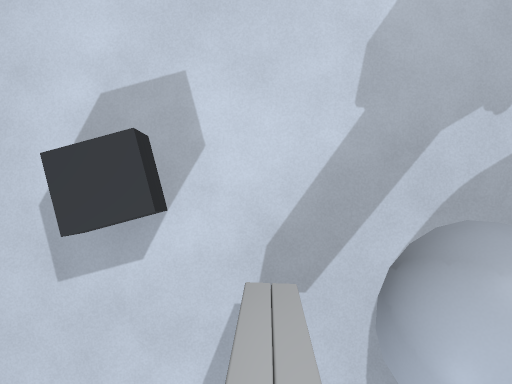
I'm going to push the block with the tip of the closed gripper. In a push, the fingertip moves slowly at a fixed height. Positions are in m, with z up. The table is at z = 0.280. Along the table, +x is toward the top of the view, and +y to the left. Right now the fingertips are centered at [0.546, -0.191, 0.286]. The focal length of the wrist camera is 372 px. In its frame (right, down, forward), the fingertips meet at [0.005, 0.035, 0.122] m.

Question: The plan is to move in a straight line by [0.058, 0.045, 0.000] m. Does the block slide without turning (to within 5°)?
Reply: No
